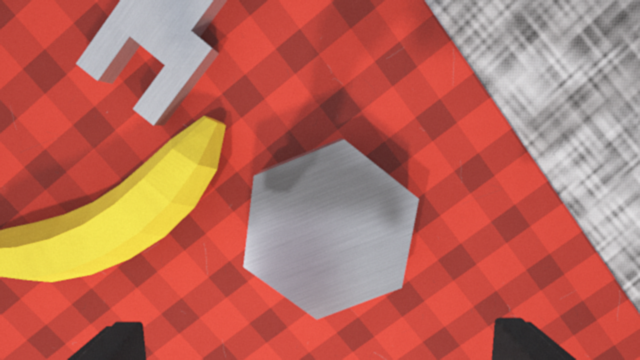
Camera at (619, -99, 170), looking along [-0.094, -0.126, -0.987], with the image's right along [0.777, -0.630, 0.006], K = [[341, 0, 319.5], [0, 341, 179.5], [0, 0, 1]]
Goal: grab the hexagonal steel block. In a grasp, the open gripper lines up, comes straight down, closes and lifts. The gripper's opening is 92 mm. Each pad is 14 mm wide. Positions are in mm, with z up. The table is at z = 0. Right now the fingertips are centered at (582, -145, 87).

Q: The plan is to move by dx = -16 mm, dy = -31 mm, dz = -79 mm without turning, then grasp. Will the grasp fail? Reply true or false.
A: true
